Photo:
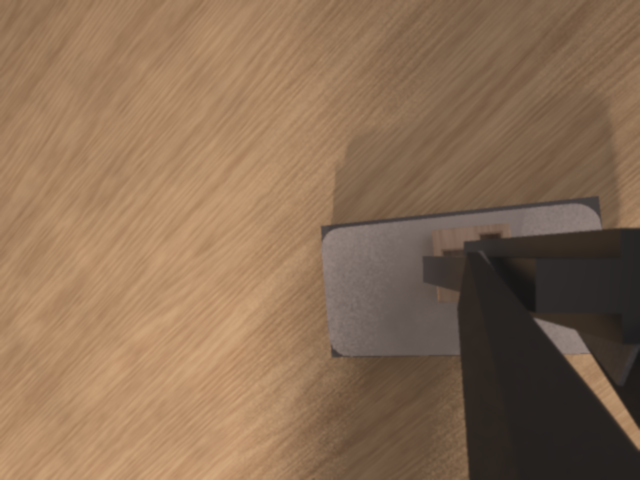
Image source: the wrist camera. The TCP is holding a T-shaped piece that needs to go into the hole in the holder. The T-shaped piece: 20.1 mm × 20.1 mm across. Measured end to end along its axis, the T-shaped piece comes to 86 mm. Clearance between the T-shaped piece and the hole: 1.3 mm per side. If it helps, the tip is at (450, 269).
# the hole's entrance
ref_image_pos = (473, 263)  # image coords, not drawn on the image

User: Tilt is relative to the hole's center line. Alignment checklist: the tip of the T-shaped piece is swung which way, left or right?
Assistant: left
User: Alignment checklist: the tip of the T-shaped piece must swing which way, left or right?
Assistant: right
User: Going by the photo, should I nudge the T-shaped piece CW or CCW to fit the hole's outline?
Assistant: Nudge it 5° CCW.
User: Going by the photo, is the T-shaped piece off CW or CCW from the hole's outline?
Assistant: It's off 5° CW.
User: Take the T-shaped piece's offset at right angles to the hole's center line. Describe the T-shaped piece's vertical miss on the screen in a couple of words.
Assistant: Too far down
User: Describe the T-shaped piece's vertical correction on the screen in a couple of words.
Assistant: Move it up
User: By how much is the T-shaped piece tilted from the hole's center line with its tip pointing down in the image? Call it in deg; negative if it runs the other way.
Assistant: 1
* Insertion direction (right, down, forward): [0.31, 0.01, 0.95]
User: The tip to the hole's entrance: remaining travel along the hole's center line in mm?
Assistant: Unclear from nearly end-on: probably 12 to 33 mm. A look from the side would help.
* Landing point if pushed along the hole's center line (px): (452, 266)
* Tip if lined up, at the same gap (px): (473, 265)
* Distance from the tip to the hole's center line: 8 mm
